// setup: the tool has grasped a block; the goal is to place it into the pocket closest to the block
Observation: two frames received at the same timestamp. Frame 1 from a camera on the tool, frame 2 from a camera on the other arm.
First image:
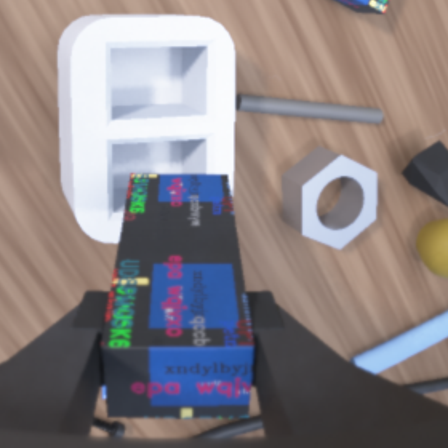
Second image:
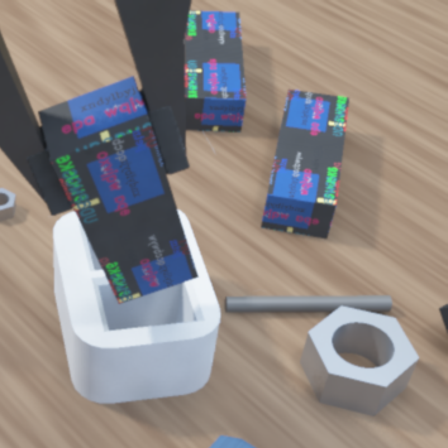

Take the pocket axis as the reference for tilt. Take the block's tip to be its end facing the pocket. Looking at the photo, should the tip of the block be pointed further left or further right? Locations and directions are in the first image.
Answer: It should be pointed further left.
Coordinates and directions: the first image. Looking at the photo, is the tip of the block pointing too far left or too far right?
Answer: It's pointing too far right.
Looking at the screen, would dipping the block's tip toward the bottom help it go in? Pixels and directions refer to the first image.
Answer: Yes
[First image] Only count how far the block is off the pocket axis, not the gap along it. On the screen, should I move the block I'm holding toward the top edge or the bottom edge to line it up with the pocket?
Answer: top
